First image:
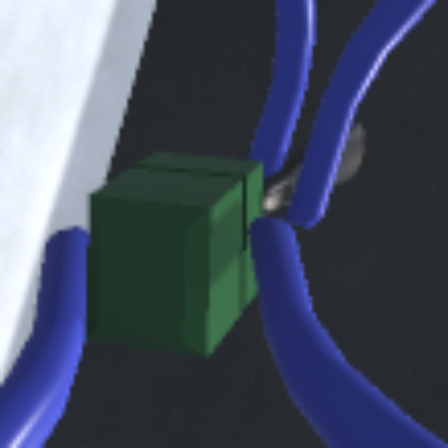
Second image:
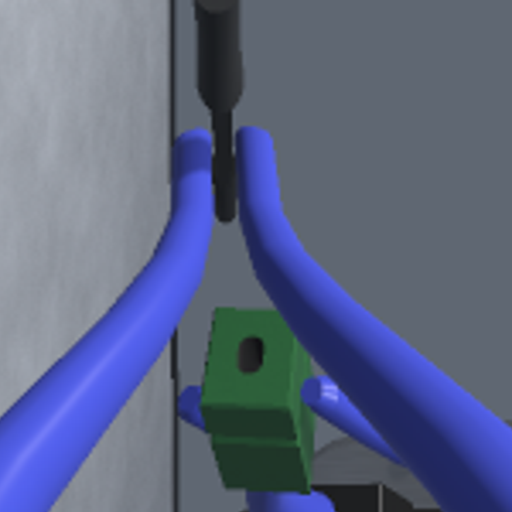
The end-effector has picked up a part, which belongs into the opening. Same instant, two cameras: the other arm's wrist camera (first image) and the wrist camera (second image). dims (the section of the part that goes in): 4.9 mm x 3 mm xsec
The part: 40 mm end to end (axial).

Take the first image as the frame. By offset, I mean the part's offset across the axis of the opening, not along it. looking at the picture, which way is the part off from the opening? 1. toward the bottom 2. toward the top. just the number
1
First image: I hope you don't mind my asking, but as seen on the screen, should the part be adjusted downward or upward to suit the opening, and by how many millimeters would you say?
Upward, 4 mm
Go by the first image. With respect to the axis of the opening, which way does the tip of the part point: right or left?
left
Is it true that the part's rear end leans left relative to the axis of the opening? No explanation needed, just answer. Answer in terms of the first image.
no
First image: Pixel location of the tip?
(258, 200)
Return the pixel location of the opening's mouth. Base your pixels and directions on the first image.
(208, 218)
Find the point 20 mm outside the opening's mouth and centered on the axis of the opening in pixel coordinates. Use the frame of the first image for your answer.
(249, 180)
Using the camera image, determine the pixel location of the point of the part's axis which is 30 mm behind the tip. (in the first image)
(327, 160)
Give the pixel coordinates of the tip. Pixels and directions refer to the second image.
(225, 214)
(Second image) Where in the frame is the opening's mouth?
(250, 354)
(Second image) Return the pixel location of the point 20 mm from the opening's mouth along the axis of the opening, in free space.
(227, 264)
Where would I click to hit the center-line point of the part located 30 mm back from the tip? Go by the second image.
(218, 44)
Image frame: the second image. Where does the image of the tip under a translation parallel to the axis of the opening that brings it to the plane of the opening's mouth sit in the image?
(254, 329)
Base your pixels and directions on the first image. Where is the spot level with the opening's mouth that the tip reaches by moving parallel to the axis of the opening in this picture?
(208, 252)
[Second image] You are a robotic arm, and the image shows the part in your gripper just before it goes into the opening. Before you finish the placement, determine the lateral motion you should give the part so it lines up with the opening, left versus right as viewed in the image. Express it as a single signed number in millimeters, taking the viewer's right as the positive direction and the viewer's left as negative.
-1 mm
